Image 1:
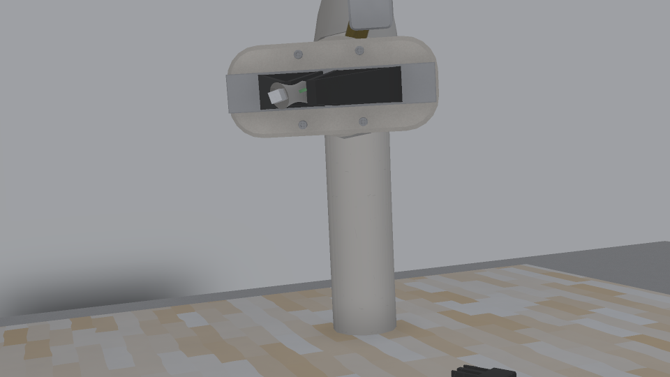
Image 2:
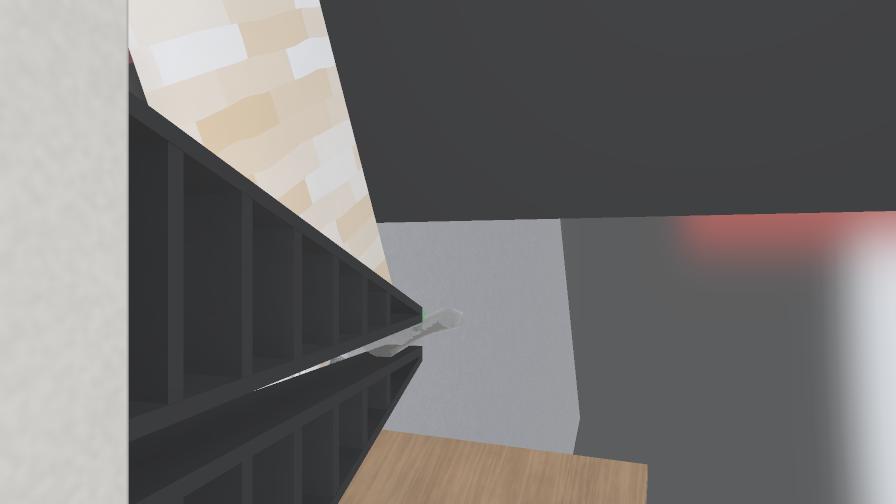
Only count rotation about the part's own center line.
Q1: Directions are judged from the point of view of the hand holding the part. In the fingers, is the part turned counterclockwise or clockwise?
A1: Clockwise
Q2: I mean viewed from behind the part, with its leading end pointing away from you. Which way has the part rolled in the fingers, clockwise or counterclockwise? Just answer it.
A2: Clockwise
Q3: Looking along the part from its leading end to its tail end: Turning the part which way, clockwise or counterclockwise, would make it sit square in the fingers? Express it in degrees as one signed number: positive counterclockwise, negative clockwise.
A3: -16.8
